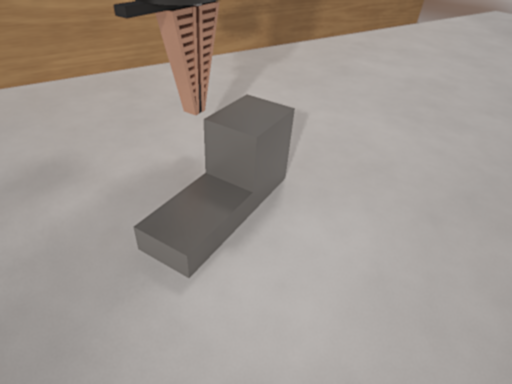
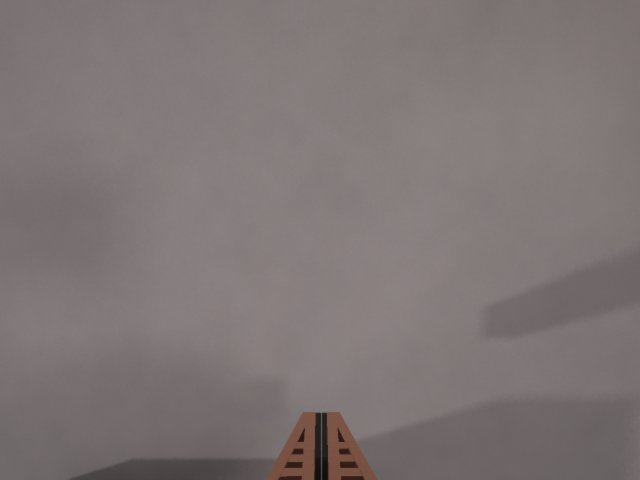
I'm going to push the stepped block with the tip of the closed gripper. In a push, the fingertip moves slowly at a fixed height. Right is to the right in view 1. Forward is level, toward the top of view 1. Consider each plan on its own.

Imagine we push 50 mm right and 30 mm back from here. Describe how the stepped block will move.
It slides, and turns clockwise by about 15° (seen from above).

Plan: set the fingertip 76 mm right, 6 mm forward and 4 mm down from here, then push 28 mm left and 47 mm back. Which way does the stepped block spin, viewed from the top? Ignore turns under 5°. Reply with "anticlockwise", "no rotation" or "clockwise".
no rotation

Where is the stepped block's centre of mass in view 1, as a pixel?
[235, 169]

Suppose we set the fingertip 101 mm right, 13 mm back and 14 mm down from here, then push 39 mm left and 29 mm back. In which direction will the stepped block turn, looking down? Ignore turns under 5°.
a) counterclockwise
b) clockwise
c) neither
c

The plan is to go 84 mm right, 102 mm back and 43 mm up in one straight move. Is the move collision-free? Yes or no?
No

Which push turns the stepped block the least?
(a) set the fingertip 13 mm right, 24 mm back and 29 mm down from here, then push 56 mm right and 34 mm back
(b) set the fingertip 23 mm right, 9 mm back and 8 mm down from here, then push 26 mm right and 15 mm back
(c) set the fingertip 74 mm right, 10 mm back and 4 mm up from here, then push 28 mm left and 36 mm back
(c)
